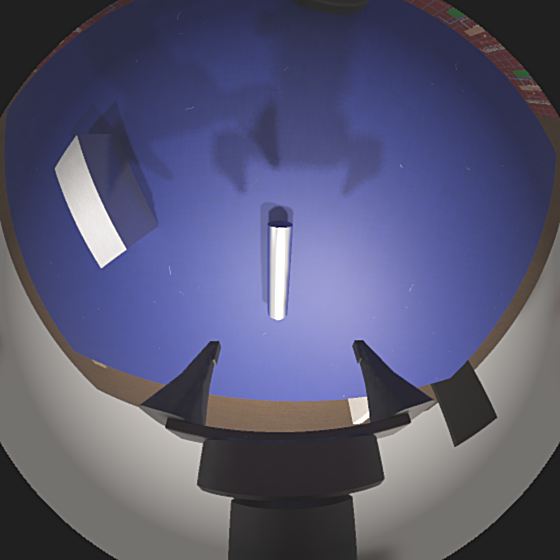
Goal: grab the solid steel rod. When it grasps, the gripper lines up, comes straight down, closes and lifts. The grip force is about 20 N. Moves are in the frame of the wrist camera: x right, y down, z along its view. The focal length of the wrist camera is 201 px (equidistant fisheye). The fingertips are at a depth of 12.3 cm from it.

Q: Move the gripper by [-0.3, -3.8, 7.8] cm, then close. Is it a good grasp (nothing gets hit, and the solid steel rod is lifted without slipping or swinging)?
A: No

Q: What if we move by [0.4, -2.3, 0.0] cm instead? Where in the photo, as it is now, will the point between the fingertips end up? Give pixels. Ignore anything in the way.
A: [293, 310]

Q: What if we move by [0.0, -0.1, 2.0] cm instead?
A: [286, 335]
